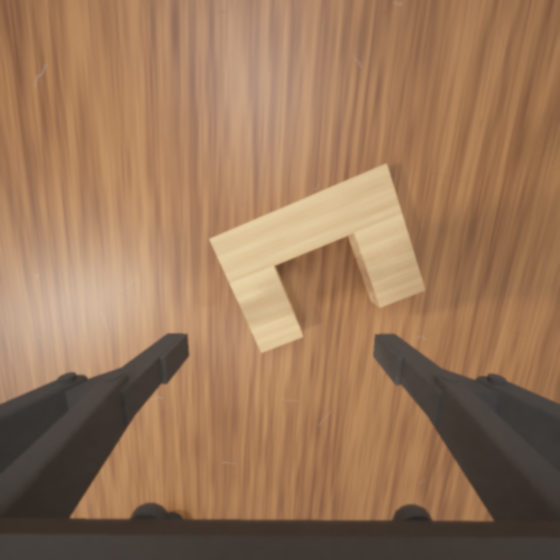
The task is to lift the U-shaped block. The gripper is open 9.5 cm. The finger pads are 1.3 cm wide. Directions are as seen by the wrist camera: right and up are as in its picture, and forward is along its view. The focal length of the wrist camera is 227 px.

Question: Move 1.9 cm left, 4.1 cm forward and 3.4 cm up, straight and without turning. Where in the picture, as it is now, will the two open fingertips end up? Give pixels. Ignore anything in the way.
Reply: [185, 279] and [321, 279]

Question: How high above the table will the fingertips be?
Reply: -1.0 cm

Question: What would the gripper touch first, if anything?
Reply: The table

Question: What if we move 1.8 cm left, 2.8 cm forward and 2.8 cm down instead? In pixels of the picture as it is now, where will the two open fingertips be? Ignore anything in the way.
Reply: [179, 375] and [327, 376]

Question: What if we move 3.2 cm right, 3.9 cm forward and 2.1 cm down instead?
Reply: [258, 358] and [396, 359]

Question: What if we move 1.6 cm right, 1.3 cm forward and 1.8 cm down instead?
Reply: [226, 369] and [391, 369]

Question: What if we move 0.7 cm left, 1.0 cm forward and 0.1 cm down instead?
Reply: [182, 341] and [352, 342]

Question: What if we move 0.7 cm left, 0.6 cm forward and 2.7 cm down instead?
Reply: [180, 390] and [355, 391]

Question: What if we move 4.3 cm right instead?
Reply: [272, 344] and [456, 345]
